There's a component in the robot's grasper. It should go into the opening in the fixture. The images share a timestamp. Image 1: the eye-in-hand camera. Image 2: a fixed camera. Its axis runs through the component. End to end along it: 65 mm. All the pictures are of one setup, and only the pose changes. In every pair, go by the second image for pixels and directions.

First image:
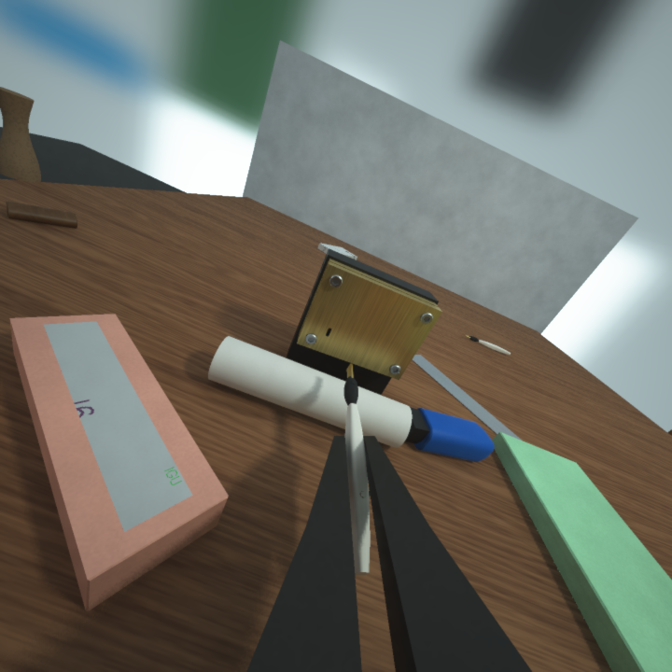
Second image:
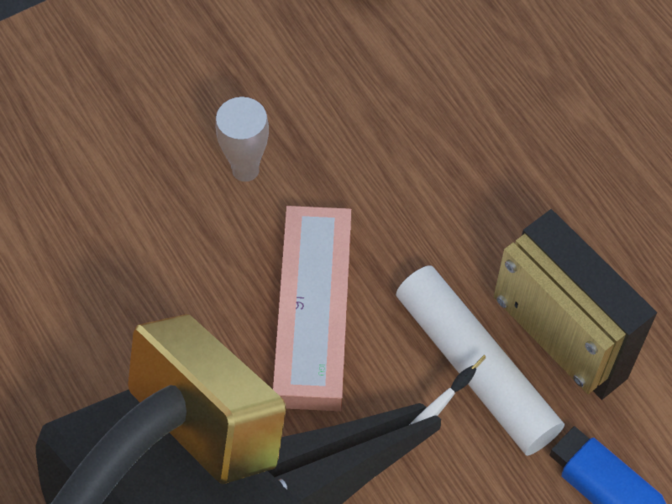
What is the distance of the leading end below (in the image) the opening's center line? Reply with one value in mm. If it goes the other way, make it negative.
8.6

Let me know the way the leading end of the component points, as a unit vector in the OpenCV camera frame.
[0.70, -0.70, 0.15]

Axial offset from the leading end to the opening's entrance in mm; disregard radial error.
25.6 mm

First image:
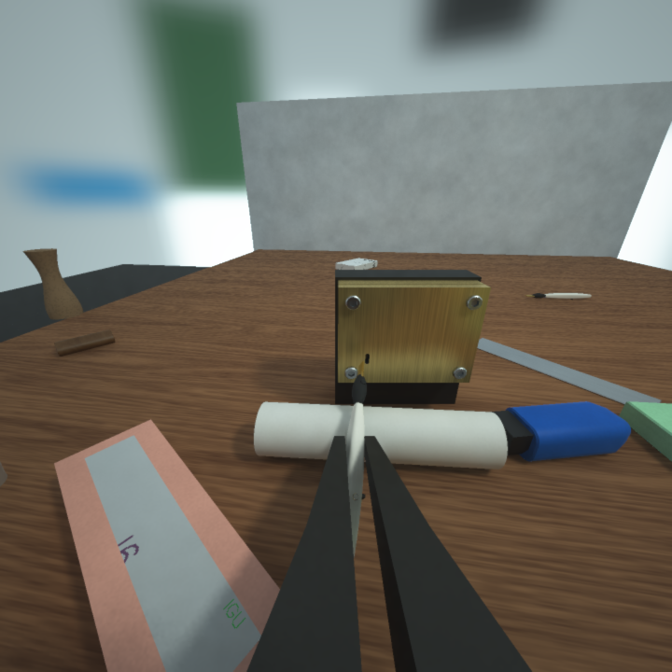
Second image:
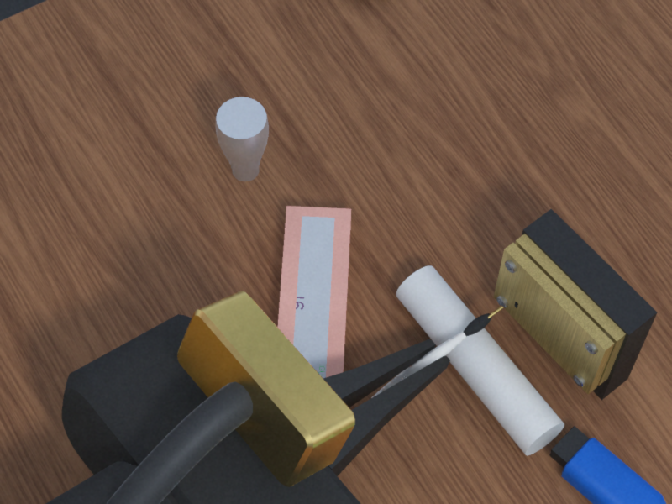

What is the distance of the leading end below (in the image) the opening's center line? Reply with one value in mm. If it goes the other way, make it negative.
-2.8

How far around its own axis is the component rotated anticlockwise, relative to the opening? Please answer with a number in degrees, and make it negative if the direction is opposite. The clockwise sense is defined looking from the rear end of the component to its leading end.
-24

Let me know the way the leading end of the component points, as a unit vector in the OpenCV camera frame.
[0.81, -0.59, -0.04]

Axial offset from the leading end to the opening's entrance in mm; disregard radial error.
4.9 mm

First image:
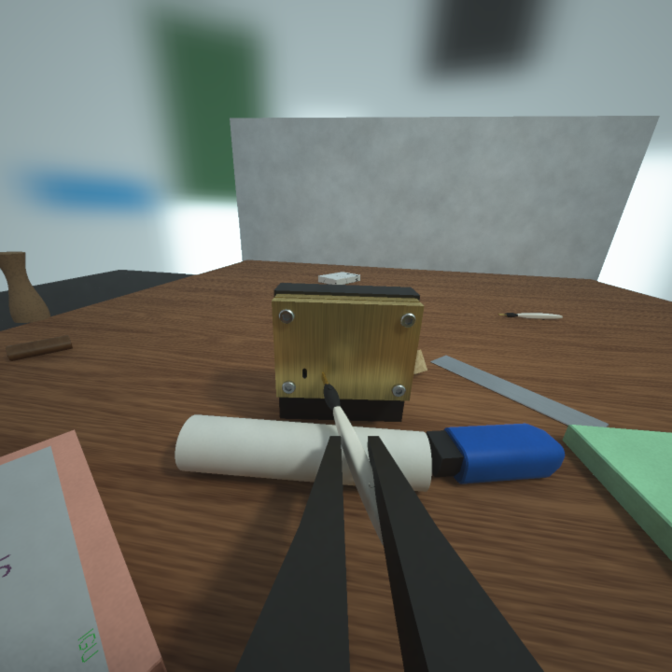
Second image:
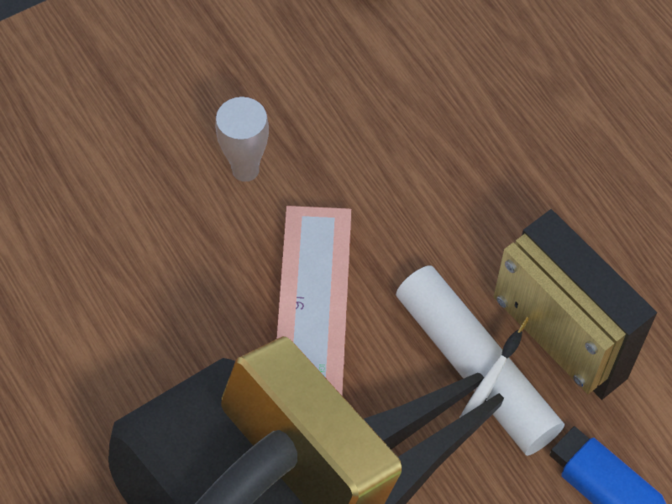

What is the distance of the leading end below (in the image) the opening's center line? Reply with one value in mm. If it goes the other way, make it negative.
7.2

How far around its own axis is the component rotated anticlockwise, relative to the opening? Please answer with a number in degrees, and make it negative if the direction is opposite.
-1

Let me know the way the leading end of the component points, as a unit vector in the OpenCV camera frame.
[0.53, -0.81, 0.24]

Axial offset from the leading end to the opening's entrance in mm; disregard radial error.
0.6 mm

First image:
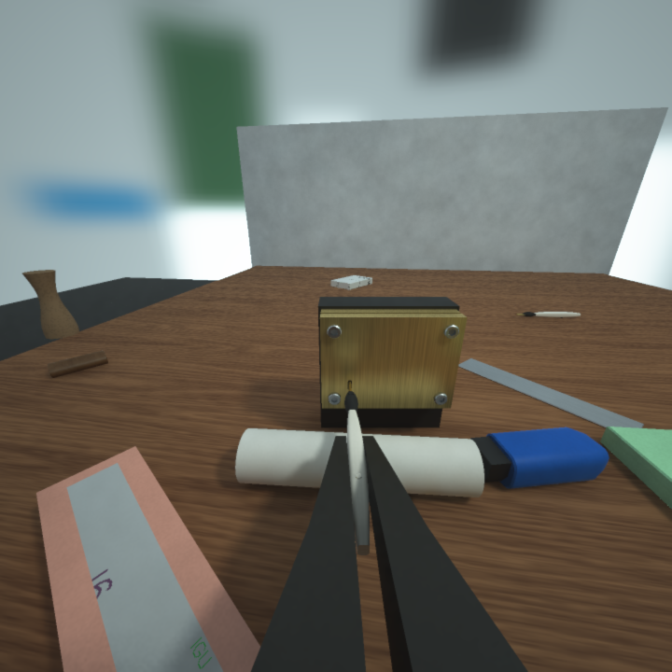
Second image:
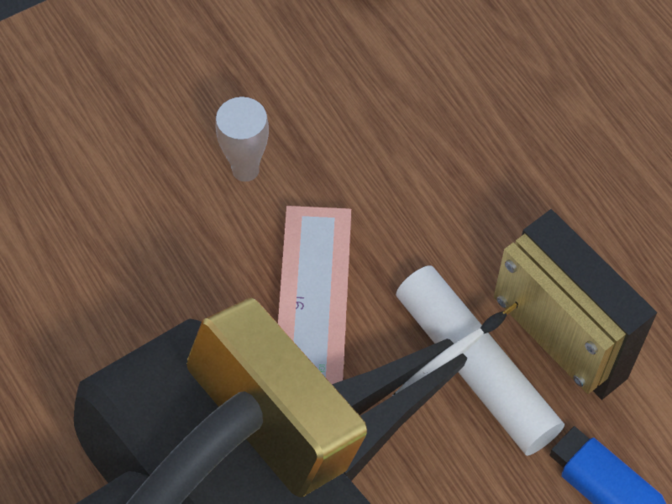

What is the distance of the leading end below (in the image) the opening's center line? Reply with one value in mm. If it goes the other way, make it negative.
0.0

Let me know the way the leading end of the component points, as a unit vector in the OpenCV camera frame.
[0.77, -0.55, 0.31]

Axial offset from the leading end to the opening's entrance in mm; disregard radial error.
0.1 mm
